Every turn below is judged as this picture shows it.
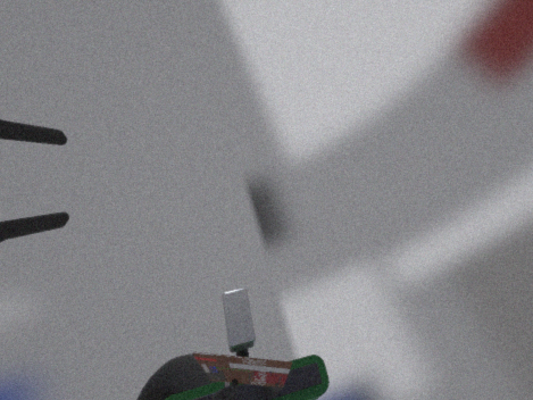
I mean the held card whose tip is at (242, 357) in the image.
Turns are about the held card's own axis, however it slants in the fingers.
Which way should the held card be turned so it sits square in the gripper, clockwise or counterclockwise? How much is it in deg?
Counterclockwise, 20°
